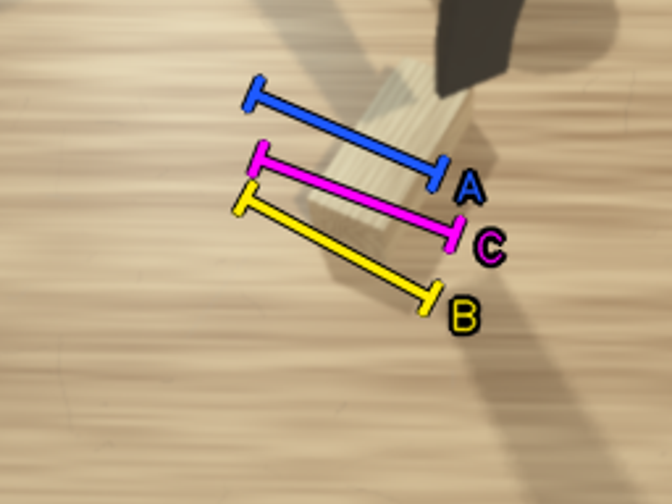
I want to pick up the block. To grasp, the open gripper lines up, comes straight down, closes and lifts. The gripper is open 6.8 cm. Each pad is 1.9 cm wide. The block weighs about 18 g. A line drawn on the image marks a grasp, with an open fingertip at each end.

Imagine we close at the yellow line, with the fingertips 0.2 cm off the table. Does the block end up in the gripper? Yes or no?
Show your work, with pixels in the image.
Open fingertips: (245, 198) and (430, 298)
Way in: clear.
The fingers overlap it by 1.7 cm from their tips.
Width at the pads: 2.4 cm
Once gripped, the pads press on it head-on.
Weight: about 18 g
Center of mass: (395, 156), 2.9 cm horizontally from the middle of where it's gripped
The pads can hold that.
Answer: Yes
